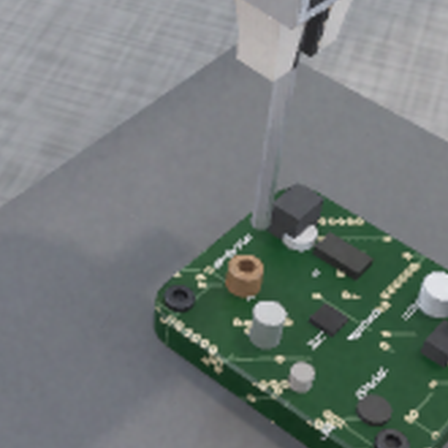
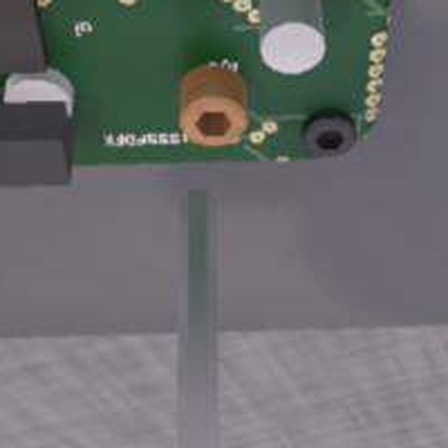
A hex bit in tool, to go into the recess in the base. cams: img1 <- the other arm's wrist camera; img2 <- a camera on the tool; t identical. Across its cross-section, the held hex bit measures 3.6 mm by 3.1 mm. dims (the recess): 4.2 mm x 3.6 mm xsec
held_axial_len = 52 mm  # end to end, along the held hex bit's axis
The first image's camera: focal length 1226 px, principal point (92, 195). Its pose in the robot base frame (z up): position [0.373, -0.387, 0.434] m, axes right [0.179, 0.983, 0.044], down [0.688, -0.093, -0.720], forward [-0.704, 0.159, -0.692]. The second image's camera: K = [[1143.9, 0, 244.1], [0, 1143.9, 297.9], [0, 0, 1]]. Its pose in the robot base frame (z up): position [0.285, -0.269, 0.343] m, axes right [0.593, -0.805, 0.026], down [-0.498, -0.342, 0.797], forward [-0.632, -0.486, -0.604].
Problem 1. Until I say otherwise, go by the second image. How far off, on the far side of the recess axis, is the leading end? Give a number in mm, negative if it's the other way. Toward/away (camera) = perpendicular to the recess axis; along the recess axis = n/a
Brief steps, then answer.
The second image: leading end at (197, 199), recess at (213, 124)
The first image: leading end at (260, 224), recess at (246, 266)
Let g be the gap along the axis, d the offset away from the second image's camera, and s the offset to the right in the second image
s ≈ -1.7 mm
In the second image it looks 7.3 mm out along the axis: 0.7 g + 0.72 d + 0.01 s = 7.3
In the first image it looks 1.0 mm across the axis (right is positive): -0.85 d - 0.52 s = 1.0
Solving: g = 10.6 mm, d = -0.1 mm
Final answer: -0.1
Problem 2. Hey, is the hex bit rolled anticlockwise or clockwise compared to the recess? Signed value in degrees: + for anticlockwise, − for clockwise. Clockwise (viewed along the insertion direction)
-3
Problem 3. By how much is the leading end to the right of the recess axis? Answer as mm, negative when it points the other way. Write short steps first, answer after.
Leading end at (197, 199), recess at (213, 124)
Gap along the axis ≈ 10.7 mm
Pushed straight in, it lands at (197, 123)
Its miss has a component of 16.5 px to the left
Scale that way ≈ 9.55 px/mm
Offset = 16.5 / 9.55 = 1.7 mm
Final answer: -1.7
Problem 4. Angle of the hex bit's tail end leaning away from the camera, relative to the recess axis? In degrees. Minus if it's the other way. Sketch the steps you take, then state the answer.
If it were straight, the hex bit would be seen about 48° from end-on
It's seen about 49° from end-on
Its tail end leans 49 - 48 = 1° further from the camera, so its leading end points nearer to the camera
Final answer: +1
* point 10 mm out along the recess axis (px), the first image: (253, 230)
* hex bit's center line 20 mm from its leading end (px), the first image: (273, 146)
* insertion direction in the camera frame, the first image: [-0.04, 0.72, 0.69]
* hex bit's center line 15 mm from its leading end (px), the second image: (197, 324)
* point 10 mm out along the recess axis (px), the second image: (214, 195)
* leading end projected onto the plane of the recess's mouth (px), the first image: (252, 262)
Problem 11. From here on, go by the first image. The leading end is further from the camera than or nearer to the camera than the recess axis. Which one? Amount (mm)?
further, 1.4 mm
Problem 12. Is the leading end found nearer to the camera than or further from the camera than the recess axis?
further
